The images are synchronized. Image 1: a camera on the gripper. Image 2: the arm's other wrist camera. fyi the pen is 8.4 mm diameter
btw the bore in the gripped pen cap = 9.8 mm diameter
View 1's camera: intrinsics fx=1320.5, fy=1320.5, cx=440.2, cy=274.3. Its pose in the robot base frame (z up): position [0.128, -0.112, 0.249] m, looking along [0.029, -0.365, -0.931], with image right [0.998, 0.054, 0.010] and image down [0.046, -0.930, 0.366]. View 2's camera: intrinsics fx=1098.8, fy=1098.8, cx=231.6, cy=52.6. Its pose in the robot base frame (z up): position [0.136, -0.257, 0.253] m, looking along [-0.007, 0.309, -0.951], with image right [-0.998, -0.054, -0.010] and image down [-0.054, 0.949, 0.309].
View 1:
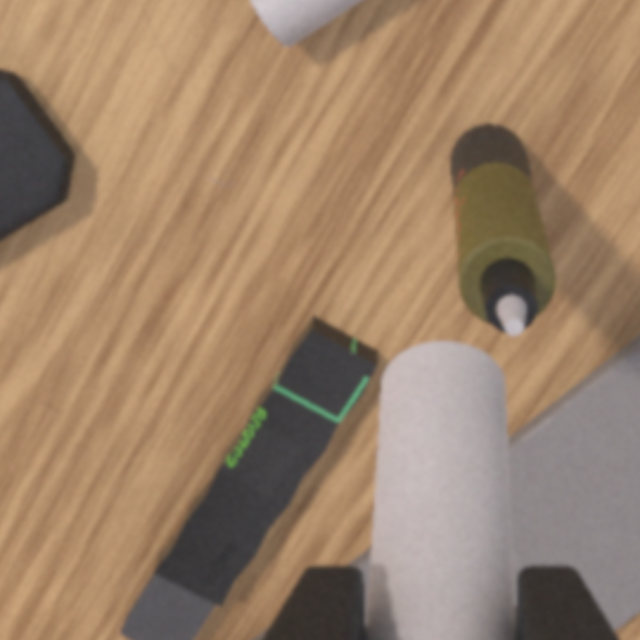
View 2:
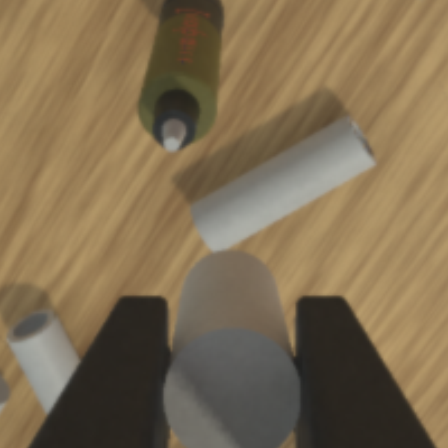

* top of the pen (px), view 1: (514, 327)
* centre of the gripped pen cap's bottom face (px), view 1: (443, 385)
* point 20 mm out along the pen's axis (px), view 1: (524, 392)
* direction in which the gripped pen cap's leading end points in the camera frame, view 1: [0.01, -0.64, 0.77]
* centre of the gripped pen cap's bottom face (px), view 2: (229, 298)
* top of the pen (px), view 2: (171, 144)
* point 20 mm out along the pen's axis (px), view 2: (163, 195)
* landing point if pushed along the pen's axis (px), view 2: (232, 190)
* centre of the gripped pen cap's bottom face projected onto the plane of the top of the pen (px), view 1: (440, 270)
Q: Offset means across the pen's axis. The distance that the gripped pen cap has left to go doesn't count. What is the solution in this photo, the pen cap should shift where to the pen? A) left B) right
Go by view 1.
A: B
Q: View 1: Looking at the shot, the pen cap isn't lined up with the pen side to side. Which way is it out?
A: Left
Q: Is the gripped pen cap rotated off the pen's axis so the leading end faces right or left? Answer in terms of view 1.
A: right
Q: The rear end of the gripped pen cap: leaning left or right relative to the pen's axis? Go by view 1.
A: left
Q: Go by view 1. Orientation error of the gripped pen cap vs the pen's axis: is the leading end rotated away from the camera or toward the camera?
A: toward
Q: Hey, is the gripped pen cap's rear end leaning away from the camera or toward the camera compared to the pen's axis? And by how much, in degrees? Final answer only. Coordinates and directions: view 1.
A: away, 18°
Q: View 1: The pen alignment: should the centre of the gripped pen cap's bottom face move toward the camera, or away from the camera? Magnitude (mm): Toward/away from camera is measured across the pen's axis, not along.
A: away, 9.5 mm
